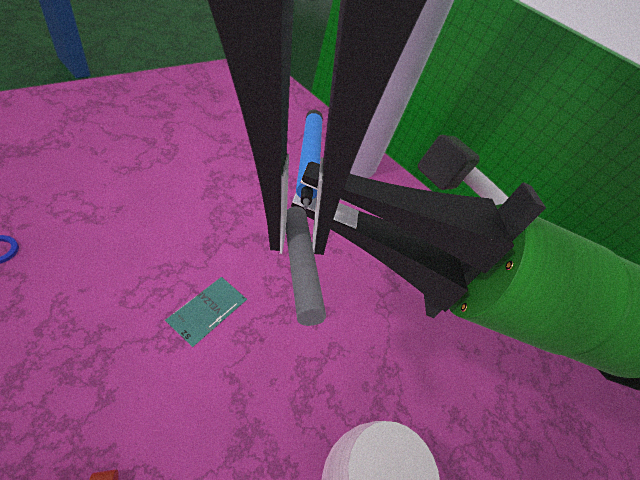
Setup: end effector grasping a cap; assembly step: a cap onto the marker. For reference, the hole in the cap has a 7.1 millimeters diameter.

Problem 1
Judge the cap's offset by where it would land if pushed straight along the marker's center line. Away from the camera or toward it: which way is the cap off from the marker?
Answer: toward
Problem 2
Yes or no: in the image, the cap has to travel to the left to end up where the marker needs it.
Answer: No
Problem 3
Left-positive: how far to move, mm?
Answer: -4.4 mm
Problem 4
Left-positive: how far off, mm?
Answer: 4.4 mm
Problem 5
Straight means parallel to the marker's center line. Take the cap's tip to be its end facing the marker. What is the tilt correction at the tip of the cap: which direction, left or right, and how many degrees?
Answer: Right, 10.7°
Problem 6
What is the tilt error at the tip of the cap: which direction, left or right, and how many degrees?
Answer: Left, 10.7°
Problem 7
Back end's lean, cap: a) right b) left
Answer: a
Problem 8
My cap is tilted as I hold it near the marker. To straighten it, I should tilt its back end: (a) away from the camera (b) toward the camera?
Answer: b
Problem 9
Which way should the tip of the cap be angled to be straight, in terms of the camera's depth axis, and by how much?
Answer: Away from the camera, 1.9°
